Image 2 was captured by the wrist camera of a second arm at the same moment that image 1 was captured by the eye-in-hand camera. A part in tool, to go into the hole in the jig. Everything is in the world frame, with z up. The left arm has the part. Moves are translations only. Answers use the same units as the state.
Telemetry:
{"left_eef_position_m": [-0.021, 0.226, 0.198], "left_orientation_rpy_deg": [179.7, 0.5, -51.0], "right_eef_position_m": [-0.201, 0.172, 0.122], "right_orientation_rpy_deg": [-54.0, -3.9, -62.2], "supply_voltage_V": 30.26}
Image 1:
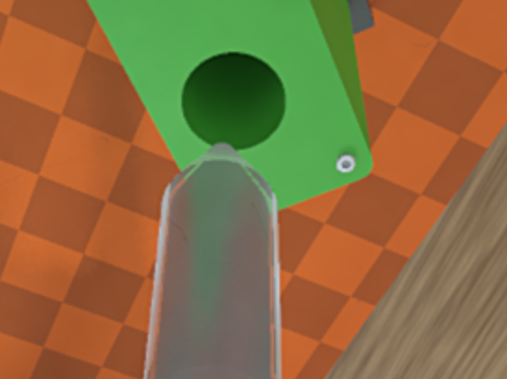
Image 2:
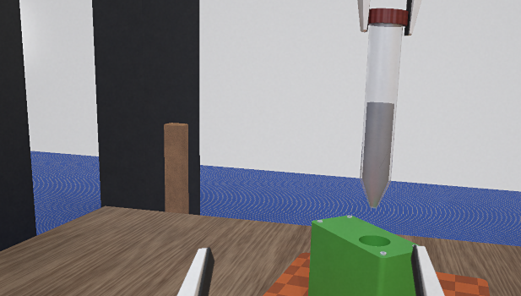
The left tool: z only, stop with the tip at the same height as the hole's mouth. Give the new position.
[-0.021, 0.226, 0.174]
